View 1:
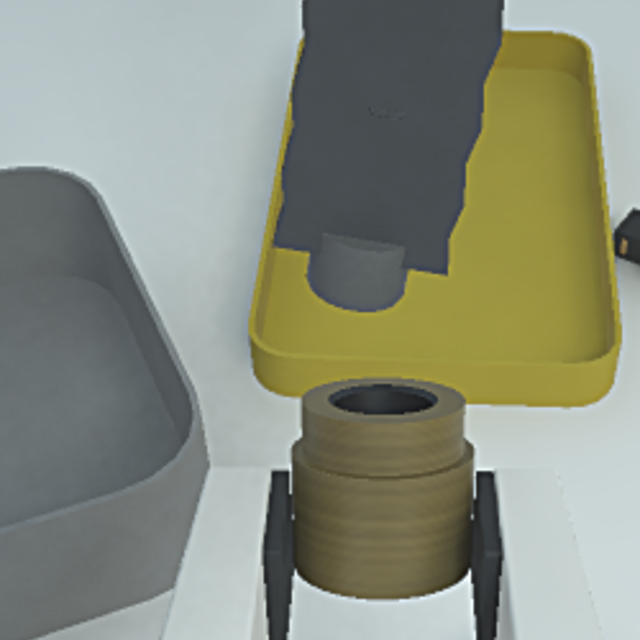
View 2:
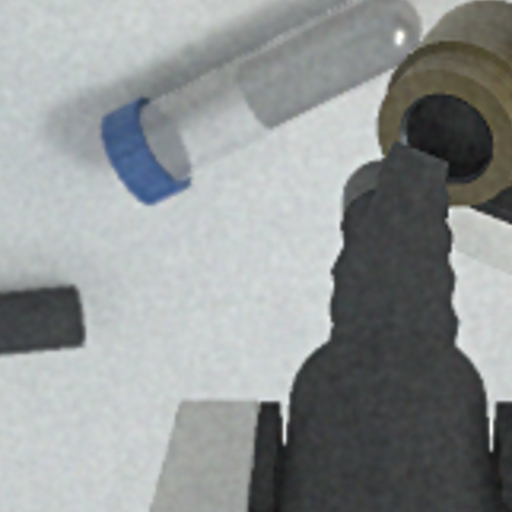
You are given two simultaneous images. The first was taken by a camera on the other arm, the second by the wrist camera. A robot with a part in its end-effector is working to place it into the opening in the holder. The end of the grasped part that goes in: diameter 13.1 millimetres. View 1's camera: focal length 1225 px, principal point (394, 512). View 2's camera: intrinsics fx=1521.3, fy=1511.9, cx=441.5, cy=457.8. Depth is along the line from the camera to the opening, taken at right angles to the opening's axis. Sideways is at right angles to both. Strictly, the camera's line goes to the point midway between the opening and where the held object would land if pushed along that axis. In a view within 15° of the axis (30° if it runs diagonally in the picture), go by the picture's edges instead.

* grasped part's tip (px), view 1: (354, 286)
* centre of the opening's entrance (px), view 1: (383, 399)
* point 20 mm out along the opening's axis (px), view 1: (384, 249)
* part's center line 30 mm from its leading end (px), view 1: (394, 63)
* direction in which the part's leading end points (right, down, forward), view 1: [-0.17, 0.75, 0.64]
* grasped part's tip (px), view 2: (388, 197)
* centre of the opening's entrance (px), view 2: (446, 140)
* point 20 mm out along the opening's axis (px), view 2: (397, 202)
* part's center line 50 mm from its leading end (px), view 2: (388, 402)
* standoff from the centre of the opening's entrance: 15 mm
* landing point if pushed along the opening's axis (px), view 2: (424, 152)
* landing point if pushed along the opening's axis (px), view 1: (355, 394)

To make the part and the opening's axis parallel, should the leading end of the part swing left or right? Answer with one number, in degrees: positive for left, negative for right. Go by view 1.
-9

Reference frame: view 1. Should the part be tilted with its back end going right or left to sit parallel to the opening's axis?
left

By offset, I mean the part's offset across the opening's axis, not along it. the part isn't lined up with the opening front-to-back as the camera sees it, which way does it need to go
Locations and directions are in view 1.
forward, toward the camera

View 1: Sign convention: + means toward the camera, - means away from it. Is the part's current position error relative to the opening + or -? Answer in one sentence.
The error is -.

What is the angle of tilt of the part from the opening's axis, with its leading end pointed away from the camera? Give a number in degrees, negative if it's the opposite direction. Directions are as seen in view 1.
19

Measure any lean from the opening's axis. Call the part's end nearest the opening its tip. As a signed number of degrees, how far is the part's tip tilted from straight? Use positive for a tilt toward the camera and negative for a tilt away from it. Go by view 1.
-19°
